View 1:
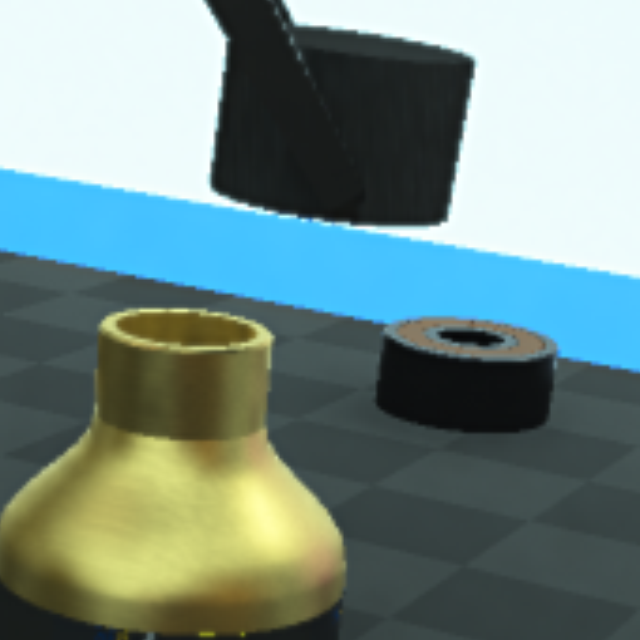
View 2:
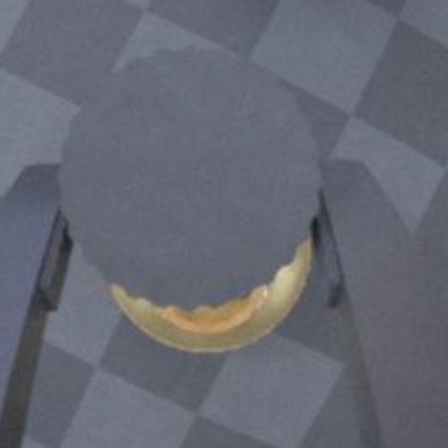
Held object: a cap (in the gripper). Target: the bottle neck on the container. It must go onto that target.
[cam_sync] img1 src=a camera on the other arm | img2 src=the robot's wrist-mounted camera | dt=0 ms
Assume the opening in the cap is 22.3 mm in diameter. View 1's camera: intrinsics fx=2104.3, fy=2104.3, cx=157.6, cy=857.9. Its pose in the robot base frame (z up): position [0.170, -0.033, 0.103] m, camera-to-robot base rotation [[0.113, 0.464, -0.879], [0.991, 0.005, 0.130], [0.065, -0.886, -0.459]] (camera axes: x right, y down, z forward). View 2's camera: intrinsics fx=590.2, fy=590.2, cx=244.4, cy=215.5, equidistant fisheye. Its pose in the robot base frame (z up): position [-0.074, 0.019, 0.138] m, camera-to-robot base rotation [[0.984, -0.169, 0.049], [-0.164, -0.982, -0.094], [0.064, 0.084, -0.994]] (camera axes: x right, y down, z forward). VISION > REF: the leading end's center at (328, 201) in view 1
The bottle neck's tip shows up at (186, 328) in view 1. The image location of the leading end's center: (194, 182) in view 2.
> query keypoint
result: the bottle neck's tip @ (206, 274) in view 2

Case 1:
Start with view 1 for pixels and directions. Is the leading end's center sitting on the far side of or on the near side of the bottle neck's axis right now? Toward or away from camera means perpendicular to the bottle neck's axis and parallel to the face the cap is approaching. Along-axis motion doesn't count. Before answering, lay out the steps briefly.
Leading end at (328, 201), bottle neck at (186, 328)
Gap along the axis ≈ 15.4 mm
Pushed straight on, it lands at (315, 335)
Its miss has a component of 3.4 px to the far side
Scale that way ≈ 1.98 px/mm
Offset = 3.4 / 1.98 = 1.7 mm
=> far side

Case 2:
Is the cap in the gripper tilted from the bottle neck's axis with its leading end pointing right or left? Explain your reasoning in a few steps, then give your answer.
Leading end at (328, 201)
10 mm back along its center line: (342, 110)
If it were straight, that would be at (337, 110)
The difference has a component of 4.9 px right
At about 8.86 px/mm, that's 4.9 / 8.86 = 0.6 mm
Its back end leans asin(0.6 / 10) = 3° that way, so its leading end points left
=> left

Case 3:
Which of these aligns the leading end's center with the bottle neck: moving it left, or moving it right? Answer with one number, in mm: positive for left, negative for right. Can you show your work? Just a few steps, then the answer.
Leading end at (328, 201), bottle neck at (186, 328)
Gap along the axis ≈ 15.4 mm
Pushed straight on, it lands at (315, 335)
Its miss has a component of 128.7 px right
Scale that way ≈ 8.46 px/mm
Offset = 128.7 / 8.46 = 15.2 mm
=> +15.2
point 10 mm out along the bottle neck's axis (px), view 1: (192, 242)
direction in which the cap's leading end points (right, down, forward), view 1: [-0.12, 0.88, 0.45]
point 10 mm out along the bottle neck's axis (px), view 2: (206, 287)
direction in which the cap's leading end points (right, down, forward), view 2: [-0.05, -0.03, 1.00]
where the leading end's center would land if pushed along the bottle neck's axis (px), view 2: (196, 179)

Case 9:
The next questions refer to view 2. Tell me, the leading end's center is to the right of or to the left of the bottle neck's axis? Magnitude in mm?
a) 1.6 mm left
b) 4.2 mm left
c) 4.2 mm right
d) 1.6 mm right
a
